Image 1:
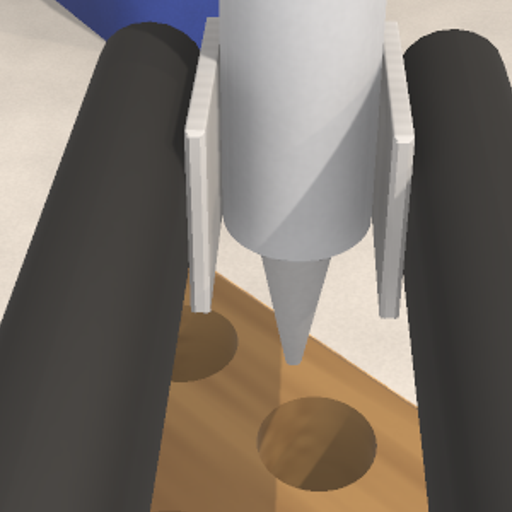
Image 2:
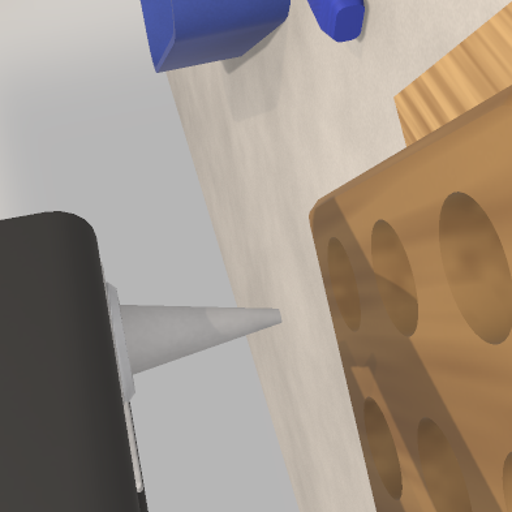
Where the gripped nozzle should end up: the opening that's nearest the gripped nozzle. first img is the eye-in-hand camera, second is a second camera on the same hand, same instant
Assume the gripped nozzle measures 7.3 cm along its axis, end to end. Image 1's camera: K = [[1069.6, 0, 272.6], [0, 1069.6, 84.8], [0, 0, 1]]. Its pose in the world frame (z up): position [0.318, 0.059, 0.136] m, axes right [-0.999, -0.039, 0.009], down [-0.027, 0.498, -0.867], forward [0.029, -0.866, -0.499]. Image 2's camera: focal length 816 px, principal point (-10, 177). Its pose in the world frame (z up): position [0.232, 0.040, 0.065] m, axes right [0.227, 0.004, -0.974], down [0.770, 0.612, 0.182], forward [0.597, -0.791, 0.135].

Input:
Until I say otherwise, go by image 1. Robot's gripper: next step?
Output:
Shift the gripped nozzle 3.1 mm right. Then guide it straight in.
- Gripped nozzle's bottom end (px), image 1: (293, 359)
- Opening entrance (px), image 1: (316, 441)
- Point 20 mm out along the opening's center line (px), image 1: (321, 320)
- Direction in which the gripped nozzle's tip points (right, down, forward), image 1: [-0.01, 0.87, 0.50]
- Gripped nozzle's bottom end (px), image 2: (279, 315)
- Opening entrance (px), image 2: (393, 277)
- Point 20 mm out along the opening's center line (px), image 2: (233, 302)
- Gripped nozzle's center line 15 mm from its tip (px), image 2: (164, 333)
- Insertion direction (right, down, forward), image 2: [0.97, -0.18, -0.14]
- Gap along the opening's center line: 14.3 mm
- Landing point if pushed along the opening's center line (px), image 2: (393, 298)
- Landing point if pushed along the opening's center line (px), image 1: (291, 445)

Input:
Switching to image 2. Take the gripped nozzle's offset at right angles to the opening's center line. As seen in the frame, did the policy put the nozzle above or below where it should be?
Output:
Below

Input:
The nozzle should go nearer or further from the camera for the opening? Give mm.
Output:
Nearer, 2.0 mm.

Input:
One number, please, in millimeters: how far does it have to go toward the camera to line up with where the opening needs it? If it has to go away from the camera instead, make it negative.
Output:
+2.0 mm
